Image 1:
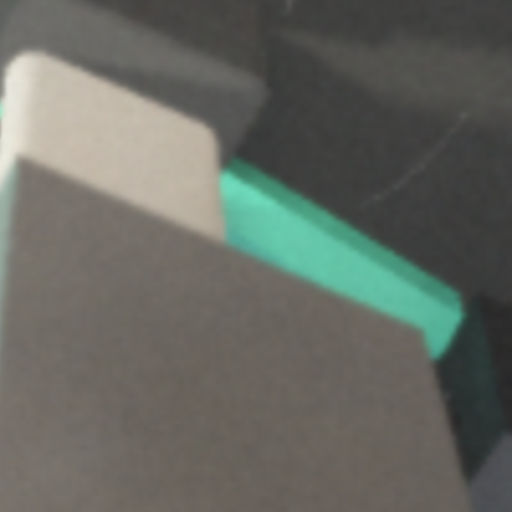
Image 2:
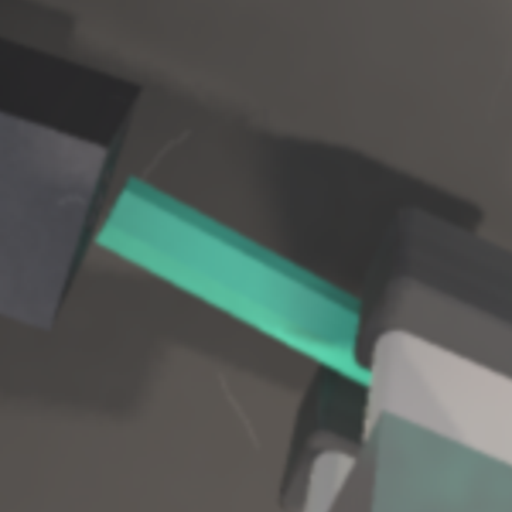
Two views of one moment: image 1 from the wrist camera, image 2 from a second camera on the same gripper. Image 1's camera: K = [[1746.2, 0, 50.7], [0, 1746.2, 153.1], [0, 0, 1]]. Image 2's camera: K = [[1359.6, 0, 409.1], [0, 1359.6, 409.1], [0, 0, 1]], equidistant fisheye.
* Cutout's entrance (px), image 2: [97, 203]
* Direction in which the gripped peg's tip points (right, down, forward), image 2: [-0.85, -0.45, -0.28]
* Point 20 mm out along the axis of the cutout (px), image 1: [208, 348]
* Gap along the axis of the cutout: 1 mm
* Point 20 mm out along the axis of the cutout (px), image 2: [303, 275]
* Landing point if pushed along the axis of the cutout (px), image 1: [447, 335]
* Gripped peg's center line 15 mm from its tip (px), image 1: [289, 241]
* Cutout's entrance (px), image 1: [435, 438]
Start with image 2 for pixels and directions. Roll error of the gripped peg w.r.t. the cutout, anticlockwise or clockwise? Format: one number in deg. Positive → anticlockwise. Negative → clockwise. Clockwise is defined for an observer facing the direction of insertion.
2
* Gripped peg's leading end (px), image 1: [436, 330]
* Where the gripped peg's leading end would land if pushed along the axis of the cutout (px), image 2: [102, 204]
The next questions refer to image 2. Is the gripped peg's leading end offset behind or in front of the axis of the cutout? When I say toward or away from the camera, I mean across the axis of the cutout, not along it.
Behind
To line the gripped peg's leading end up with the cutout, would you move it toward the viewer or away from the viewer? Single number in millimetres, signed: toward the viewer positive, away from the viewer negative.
10
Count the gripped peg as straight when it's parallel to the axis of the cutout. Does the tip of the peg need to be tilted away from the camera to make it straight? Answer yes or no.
yes
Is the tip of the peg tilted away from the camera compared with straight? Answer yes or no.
no
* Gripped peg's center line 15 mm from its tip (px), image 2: [246, 279]
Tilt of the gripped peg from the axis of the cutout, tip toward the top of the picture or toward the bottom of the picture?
Up
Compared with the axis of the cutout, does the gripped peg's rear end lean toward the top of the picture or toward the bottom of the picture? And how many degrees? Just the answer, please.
9 degrees down
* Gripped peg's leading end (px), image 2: [113, 208]
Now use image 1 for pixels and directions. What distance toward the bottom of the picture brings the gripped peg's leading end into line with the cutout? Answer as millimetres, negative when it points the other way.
8
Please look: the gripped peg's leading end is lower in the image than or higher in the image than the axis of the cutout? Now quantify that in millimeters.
8 mm higher
